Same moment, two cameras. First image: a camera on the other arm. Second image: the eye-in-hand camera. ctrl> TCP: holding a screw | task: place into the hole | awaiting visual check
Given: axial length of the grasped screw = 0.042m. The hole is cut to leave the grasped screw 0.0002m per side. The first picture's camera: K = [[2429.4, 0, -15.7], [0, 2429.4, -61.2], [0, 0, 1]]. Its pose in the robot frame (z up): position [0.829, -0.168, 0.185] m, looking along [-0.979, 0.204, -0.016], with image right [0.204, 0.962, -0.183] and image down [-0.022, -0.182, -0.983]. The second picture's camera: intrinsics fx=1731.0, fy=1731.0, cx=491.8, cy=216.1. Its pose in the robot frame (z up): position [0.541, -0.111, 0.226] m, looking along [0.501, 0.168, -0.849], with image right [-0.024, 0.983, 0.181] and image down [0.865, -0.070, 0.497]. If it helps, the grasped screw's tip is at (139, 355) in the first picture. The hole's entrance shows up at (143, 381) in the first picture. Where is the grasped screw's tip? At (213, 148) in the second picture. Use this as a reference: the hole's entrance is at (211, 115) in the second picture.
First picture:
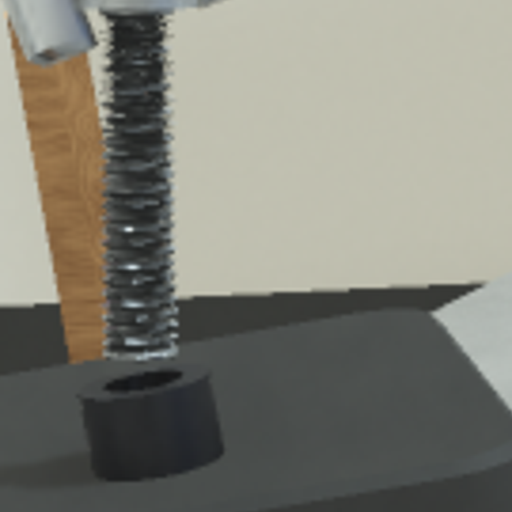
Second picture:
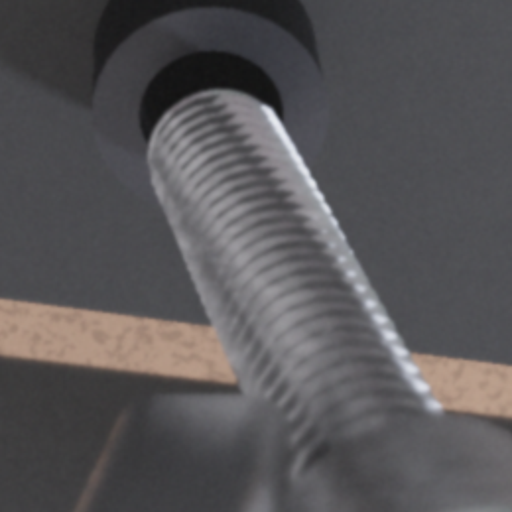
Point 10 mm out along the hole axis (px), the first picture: (125, 285)
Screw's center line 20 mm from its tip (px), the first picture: (137, 159)
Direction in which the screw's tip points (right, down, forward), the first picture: [0.01, 1.00, -0.01]
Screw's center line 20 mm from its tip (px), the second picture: (306, 335)
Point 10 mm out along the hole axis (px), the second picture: (219, 199)
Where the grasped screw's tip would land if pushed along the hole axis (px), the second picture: (211, 126)
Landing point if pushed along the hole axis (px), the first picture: (144, 382)
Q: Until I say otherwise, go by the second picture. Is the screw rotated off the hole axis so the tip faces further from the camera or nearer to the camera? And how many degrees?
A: 1° nearer
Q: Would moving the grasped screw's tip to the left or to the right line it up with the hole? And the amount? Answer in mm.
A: 0 mm
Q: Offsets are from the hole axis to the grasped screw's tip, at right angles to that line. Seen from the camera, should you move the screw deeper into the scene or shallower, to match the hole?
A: Shallower
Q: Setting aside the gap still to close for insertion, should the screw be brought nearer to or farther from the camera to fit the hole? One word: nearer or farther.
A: nearer
